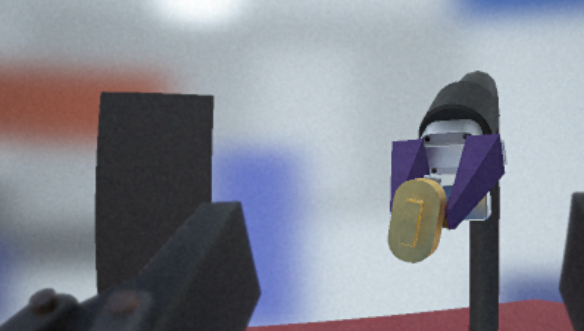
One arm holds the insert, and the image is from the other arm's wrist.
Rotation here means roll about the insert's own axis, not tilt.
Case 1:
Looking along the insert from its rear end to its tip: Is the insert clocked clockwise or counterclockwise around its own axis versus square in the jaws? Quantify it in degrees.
14° counterclockwise

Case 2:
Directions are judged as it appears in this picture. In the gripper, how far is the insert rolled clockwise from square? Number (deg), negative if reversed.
14

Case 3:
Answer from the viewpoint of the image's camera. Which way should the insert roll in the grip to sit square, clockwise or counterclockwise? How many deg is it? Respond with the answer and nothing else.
14° counterclockwise
